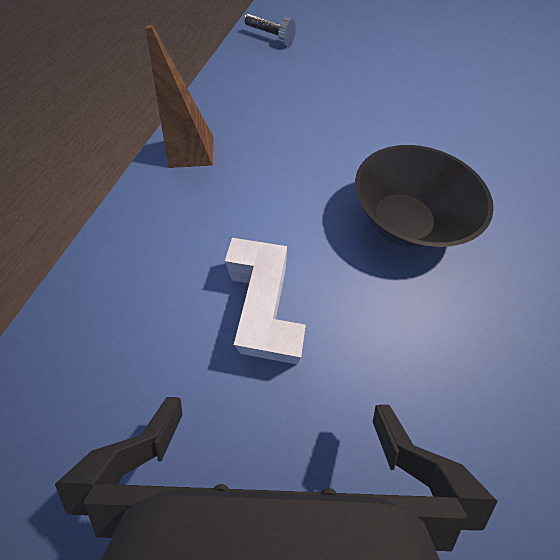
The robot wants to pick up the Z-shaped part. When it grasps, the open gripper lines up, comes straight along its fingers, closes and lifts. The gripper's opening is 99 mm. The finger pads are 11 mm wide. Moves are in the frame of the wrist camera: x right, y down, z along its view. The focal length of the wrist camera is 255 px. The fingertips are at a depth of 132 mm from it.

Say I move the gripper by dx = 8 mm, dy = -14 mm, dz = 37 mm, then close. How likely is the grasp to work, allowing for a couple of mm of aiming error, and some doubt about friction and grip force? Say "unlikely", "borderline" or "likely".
unlikely
